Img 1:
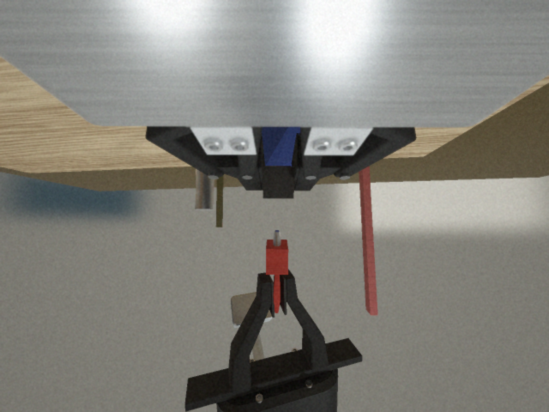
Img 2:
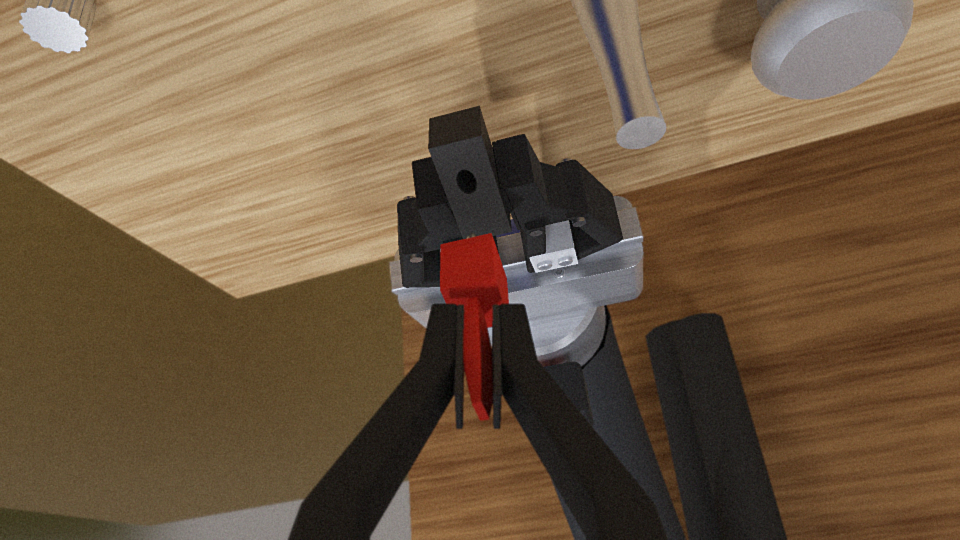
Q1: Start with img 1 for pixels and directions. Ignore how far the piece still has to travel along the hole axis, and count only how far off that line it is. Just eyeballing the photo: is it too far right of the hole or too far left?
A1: It's too far left.
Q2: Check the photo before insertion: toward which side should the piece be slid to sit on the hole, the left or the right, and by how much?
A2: The right, 0.9 mm
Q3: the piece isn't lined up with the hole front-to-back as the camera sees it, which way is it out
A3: forward, toward the camera
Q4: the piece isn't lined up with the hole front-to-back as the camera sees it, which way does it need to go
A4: back, away from the camera
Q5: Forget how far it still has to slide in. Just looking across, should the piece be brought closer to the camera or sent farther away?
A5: farther away
